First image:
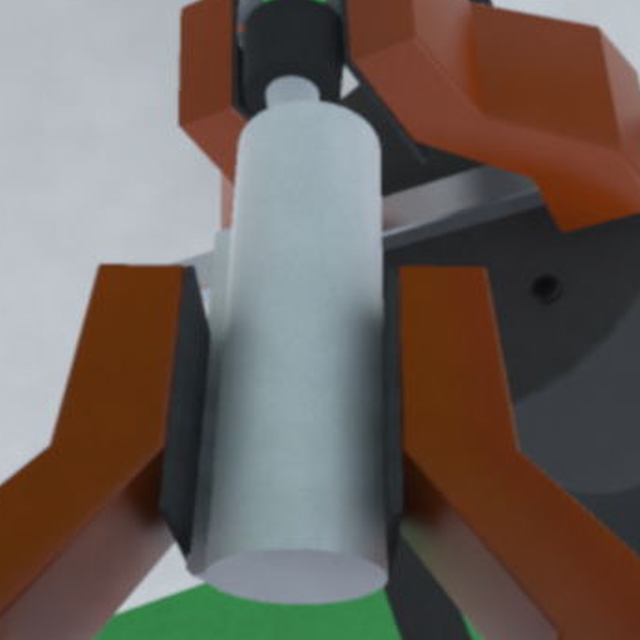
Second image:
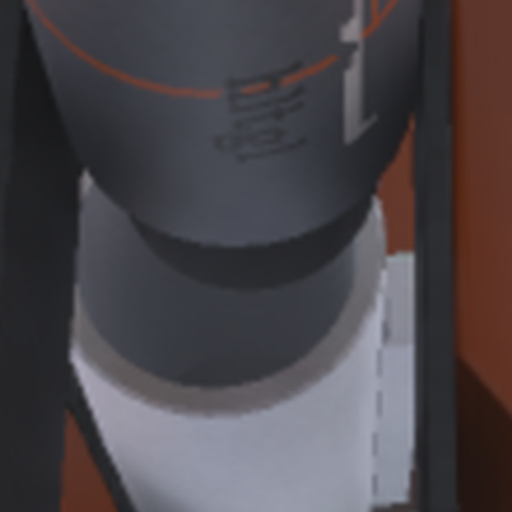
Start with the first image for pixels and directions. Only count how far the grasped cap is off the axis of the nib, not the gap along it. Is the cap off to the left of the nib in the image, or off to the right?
It's off to the right.
